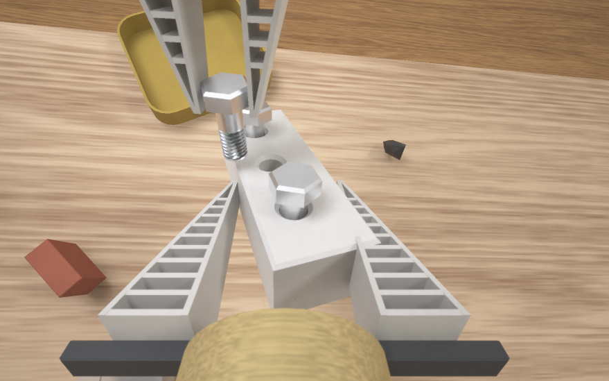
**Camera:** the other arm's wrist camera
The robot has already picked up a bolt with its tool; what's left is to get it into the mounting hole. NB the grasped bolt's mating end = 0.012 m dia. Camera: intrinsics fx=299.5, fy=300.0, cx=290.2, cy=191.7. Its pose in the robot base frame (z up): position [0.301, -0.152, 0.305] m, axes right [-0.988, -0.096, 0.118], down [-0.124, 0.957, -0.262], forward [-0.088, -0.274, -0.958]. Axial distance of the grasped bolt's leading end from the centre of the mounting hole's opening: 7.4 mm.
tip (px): (235, 153)
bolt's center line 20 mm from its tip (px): (230, 118)
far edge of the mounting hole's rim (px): (269, 156)
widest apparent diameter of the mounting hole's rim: 24 px
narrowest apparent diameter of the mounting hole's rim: 13 px
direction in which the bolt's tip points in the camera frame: [-0.02, 0.68, 0.73]
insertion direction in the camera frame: [-0.03, 0.78, 0.62]
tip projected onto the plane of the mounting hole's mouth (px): (236, 166)
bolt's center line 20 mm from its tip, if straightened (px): (231, 114)

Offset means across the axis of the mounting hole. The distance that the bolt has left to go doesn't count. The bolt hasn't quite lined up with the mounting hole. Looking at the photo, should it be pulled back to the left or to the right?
It should be pulled back to the right.

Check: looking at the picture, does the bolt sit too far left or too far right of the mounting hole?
Too far left

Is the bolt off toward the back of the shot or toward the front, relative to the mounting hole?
Toward the front

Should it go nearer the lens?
No

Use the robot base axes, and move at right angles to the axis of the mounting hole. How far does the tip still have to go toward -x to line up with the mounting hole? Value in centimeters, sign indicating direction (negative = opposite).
1.7

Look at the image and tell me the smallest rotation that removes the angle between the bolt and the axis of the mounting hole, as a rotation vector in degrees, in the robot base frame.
[9, 0, -1]

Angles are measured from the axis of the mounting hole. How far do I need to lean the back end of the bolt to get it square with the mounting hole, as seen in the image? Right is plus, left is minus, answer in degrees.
2°

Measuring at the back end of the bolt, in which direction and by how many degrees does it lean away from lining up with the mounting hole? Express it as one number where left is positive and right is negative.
+2°

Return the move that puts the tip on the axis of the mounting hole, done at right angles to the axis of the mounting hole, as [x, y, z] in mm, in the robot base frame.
[-16.5, -4.9, -1.0]

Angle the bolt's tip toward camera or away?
toward

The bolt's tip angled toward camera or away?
away
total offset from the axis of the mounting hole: 1.7 cm
